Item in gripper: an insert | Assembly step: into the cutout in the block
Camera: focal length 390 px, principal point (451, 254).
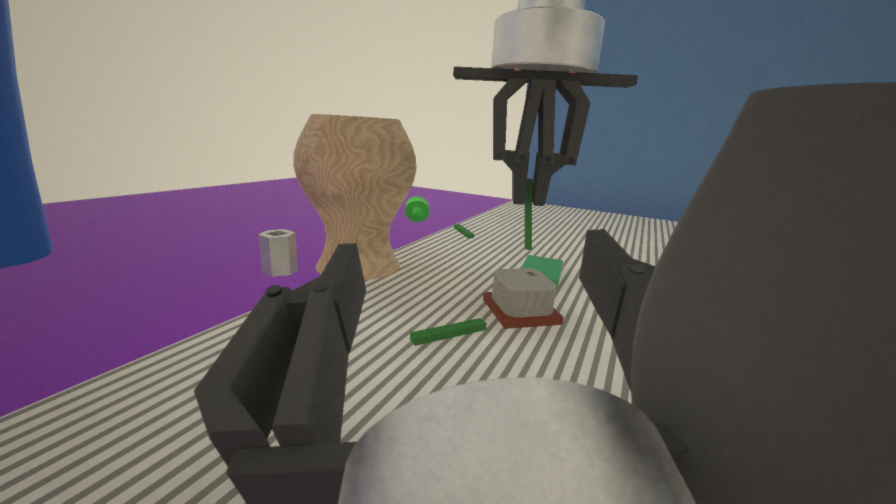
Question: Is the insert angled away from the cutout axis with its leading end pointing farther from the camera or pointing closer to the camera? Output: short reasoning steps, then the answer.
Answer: If it were straight, the insert would be seen about 74° from end-on
It's seen about 83° from end-on
Its back end leans 83 - 74 = 9° farther from the camera, so its leading end points closer to the camera
Answer: Closer
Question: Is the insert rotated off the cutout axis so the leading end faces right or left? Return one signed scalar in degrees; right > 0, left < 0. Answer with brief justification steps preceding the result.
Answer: Leading end at (528, 249)
50 mm back along its center line: (528, 179)
If it were straight, that would be at (536, 180)
The difference has a component of 8.4 px left
At about 1.44 px/mm, that's 8.4 / 1.44 = 5.8 mm
Its back end leans asin(5.8 / 50) = 7° that way, so its leading end points right
Answer: 7
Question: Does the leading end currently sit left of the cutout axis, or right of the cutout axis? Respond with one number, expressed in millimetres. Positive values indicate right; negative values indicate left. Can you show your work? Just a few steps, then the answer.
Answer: Leading end at (528, 249), cutout at (531, 273)
Gap along the axis ≈ 17.2 mm
Pushed straight in, it lands at (525, 271)
Its miss has a component of 6.4 px left
Scale that way ≈ 1.38 px/mm
Offset = 6.4 / 1.38 = 4.6 mm
Answer: -4.6
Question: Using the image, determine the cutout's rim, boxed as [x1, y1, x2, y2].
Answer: [526, 271, 537, 275]
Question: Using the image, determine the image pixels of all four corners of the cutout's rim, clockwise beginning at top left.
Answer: (526, 271), (532, 271), (537, 275), (530, 275)
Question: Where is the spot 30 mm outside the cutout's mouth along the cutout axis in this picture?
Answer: (536, 234)
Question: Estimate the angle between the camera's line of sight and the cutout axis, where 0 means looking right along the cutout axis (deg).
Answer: 70°
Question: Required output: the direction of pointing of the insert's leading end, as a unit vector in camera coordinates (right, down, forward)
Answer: [0.02, 0.99, 0.13]
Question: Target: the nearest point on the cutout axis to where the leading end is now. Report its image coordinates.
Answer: (534, 251)
